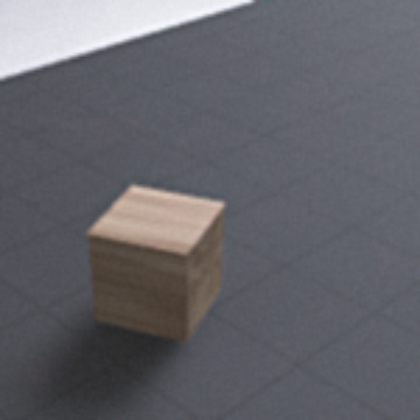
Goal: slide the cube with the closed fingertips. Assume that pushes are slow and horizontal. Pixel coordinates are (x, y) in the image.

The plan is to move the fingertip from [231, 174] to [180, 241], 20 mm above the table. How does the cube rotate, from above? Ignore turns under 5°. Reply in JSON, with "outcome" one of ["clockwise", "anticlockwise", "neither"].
{"outcome": "clockwise"}
